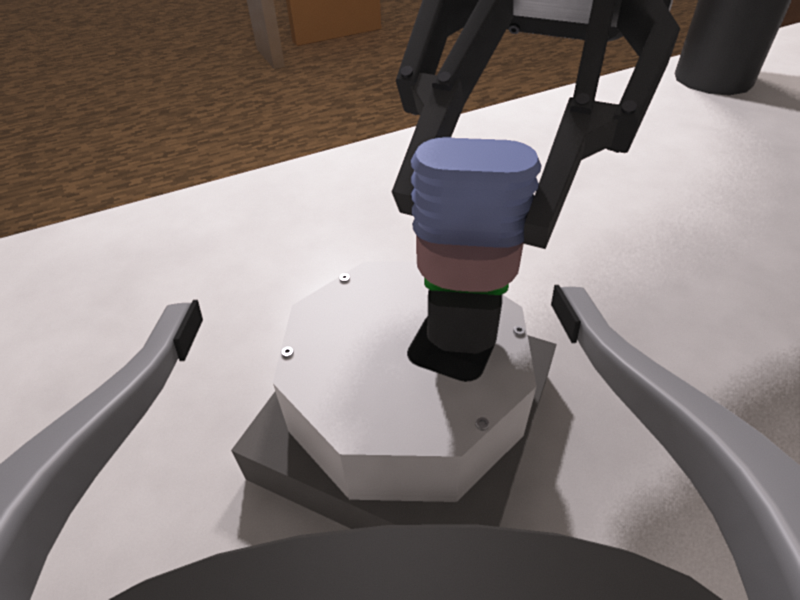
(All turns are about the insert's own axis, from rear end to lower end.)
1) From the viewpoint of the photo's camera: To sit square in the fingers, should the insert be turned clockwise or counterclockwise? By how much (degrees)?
17.0 deg clockwise
